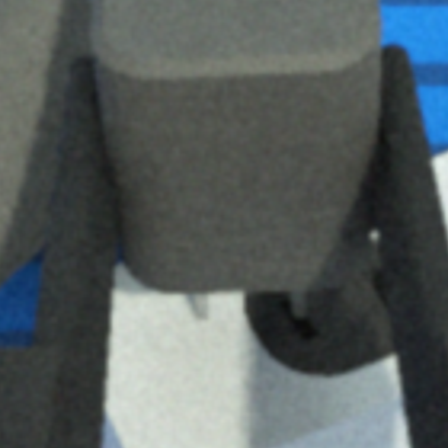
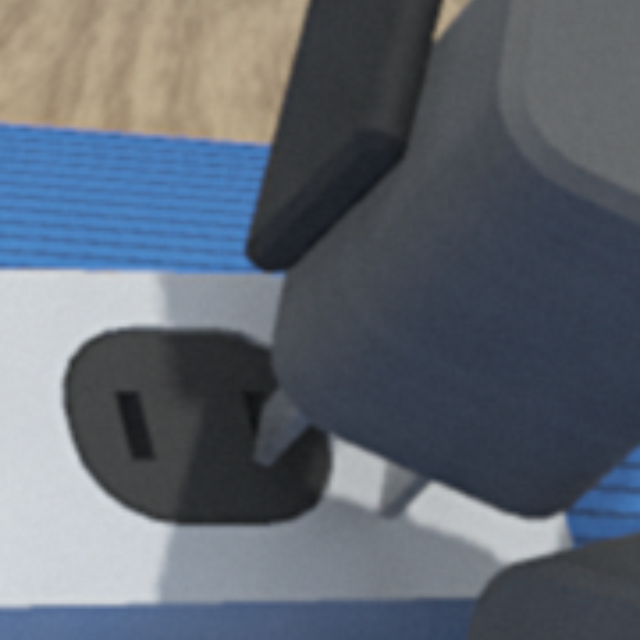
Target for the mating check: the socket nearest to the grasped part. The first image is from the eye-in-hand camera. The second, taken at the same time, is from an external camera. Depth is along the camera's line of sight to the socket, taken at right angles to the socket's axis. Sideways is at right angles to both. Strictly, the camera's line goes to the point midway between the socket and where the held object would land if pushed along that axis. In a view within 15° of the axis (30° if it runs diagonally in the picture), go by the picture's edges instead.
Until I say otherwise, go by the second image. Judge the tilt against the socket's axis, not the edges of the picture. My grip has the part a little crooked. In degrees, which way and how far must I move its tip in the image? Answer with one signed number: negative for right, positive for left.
-4°
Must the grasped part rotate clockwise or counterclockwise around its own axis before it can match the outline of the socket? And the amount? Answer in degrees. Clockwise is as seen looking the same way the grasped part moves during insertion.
counterclockwise, 24 deg
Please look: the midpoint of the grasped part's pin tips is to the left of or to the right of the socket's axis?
right
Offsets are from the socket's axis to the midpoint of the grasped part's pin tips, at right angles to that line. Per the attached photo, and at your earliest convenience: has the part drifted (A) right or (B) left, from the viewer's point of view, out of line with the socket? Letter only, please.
A
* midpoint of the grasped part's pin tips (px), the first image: (250, 301)
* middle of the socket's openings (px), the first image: (340, 302)
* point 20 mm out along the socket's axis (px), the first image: (354, 202)
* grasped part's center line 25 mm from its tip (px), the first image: (244, 173)
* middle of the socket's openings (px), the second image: (199, 425)
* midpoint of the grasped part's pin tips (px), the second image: (326, 465)
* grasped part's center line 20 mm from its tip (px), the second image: (443, 344)
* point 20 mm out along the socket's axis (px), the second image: (293, 294)
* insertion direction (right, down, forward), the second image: [-0.29, 0.40, 0.87]
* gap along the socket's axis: 1 mm
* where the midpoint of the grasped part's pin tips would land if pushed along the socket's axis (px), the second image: (322, 469)
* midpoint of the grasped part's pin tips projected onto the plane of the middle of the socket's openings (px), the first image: (250, 304)
